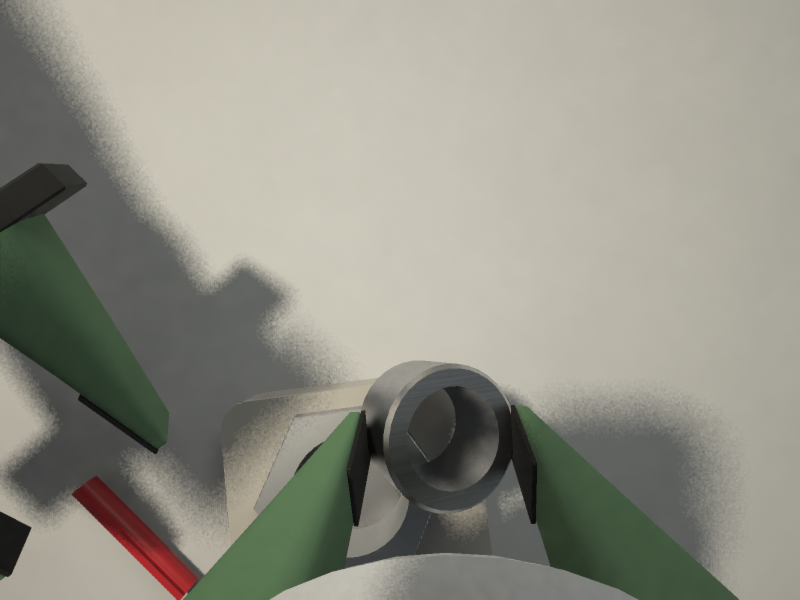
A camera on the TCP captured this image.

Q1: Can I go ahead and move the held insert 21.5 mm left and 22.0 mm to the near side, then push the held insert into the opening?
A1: No. That move goes the wrong way. Tilt the held insert's back end 16 deg left, pivoting on its leading end. Move the held insert 21.5 mm left and 22.0 mm to the far side. Then slide it straight in.
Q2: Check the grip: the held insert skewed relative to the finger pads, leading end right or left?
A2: Left
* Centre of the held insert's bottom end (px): (417, 421)
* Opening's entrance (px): (349, 495)
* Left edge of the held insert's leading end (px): (359, 429)
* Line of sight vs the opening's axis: 20 deg
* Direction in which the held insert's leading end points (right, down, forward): [-0.33, 0.10, 0.94]
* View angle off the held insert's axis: 24 deg
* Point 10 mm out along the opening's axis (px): (347, 509)
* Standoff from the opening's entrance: 6.4 mm
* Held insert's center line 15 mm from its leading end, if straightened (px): (423, 433)
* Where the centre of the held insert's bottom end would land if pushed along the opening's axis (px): (416, 417)
